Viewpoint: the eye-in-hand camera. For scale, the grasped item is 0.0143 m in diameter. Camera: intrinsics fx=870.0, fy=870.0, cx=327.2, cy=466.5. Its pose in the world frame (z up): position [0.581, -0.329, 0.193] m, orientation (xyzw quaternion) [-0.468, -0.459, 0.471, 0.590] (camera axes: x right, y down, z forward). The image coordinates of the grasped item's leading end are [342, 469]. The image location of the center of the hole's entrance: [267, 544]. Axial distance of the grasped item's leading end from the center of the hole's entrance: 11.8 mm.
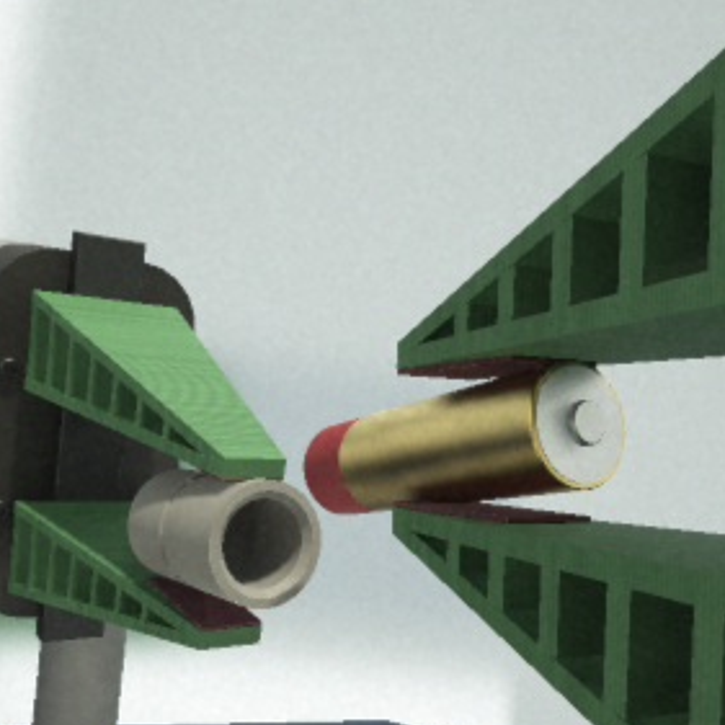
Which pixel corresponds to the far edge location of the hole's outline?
[305, 550]
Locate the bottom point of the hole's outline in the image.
[259, 590]
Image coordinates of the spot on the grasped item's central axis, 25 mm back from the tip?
[439, 451]
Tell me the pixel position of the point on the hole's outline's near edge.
[227, 539]
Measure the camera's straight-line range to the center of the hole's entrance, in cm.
14.4 cm
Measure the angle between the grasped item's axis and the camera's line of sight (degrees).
31.4 deg
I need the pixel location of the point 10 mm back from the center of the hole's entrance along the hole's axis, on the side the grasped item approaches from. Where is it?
[299, 553]
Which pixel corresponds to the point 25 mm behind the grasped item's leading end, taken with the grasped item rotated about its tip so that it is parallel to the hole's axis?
[450, 480]
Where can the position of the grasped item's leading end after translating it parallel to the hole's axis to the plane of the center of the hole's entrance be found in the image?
[302, 466]
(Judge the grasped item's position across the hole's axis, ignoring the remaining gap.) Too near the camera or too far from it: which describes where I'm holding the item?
Too far from it.
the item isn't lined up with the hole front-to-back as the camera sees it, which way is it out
back, away from the camera
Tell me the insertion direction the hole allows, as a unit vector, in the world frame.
[-0.88, -0.46, 0.11]
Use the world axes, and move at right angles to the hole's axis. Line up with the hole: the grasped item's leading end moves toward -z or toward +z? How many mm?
-z, 13.8 mm
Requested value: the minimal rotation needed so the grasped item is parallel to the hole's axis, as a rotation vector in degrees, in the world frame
[-3, 7, 6]
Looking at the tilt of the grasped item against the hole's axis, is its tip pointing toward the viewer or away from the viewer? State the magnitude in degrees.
Away, 5.7 deg
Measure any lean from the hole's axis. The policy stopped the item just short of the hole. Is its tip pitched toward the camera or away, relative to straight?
Its tip is pitched away from the camera.
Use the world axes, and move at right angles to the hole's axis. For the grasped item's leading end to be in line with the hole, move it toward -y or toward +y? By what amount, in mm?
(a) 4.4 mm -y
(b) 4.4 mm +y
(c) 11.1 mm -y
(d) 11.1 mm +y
a
